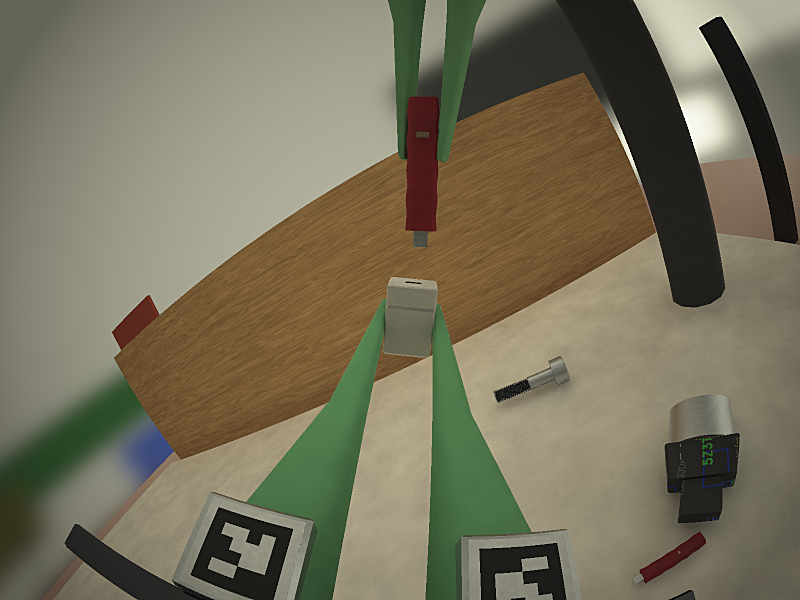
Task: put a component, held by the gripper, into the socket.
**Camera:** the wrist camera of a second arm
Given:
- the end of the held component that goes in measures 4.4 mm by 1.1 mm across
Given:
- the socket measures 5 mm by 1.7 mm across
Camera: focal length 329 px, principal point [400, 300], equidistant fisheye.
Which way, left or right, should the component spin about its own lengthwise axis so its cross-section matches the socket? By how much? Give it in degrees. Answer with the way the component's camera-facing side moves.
Can't tell exactly from this view: probably between 23° left and 11° right. I'd look again from closer, or from another side.
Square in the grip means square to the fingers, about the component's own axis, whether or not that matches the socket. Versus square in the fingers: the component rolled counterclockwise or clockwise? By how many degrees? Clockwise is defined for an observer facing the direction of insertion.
Unclear from this view: somewhere between 8° counterclockwise and 42° counterclockwise. A closer look or another angle would help.
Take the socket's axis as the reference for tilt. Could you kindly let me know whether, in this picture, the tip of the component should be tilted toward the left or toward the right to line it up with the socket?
The tip should be tilted toward the left.
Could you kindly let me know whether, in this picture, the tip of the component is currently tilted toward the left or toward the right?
The tip is tilted toward the right.
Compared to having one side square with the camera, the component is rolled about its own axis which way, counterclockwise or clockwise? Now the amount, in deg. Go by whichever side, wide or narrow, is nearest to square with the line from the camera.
Unclear from this view: somewhere between 15° clockwise and 19° counterclockwise. A closer look or another angle would help.
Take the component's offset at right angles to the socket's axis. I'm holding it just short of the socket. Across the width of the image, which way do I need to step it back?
To the left.
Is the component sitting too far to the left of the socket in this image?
No
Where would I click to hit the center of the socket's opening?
[413, 282]
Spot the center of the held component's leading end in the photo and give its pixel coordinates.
[420, 246]
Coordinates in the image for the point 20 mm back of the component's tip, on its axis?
[422, 184]
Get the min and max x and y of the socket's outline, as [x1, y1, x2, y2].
[405, 281, 420, 284]
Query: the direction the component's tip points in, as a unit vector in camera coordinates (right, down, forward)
[-0.02, 0.94, 0.33]
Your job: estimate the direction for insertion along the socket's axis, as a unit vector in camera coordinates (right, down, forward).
[-0.08, 0.96, 0.28]
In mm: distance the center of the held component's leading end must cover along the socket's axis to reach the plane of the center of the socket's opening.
11.9 mm
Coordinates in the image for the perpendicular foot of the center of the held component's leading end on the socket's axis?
[416, 246]
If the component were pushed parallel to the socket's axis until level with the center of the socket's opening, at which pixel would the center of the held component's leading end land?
[416, 282]
